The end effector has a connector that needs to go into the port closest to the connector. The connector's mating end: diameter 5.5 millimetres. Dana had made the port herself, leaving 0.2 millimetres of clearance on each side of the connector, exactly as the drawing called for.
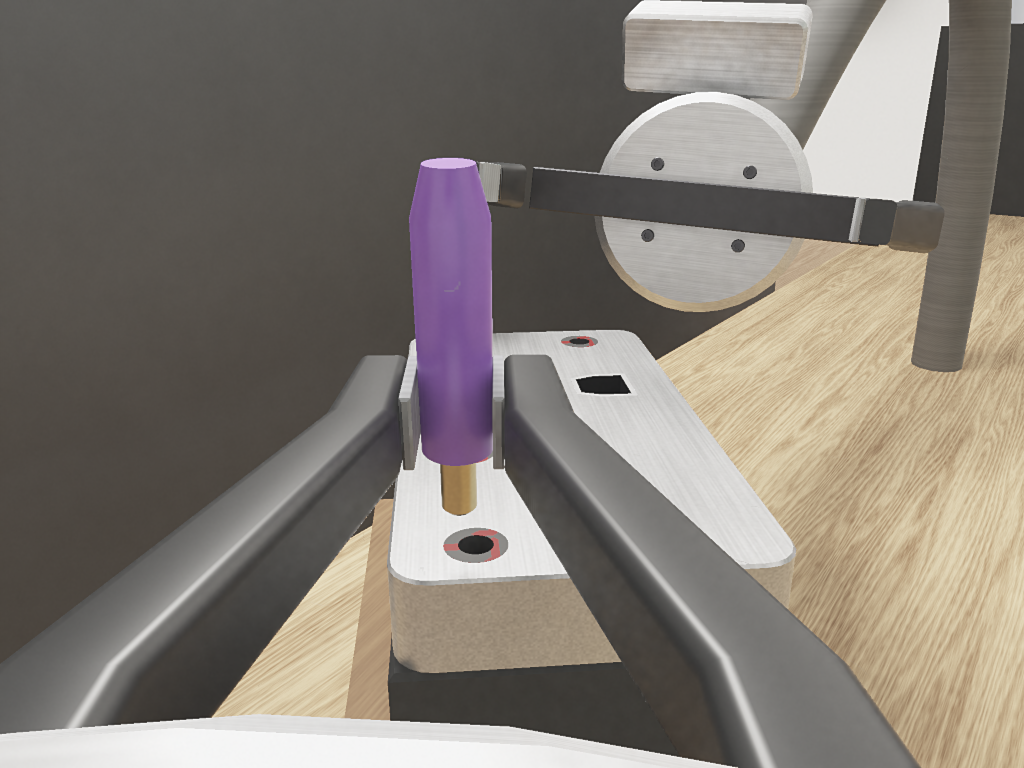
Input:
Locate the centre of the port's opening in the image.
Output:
(475, 544)
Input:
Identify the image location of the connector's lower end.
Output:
(459, 508)
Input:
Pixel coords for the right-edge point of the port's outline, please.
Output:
(493, 544)
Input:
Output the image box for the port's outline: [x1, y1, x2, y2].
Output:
[458, 535, 493, 554]
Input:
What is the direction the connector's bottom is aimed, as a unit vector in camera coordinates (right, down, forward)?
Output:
[0.00, 0.90, 0.44]
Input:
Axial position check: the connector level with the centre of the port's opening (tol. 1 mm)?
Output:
no
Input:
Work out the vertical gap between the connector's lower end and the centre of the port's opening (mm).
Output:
9.5
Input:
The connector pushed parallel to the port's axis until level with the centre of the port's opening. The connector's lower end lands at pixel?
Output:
(461, 561)
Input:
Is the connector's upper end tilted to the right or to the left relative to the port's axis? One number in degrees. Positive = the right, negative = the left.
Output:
0
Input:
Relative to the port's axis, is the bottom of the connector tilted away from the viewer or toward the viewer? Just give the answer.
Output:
away
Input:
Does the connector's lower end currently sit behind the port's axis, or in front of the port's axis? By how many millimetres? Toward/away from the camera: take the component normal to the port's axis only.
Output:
4.7 mm in front
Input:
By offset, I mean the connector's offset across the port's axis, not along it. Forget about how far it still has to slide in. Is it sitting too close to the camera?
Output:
Yes
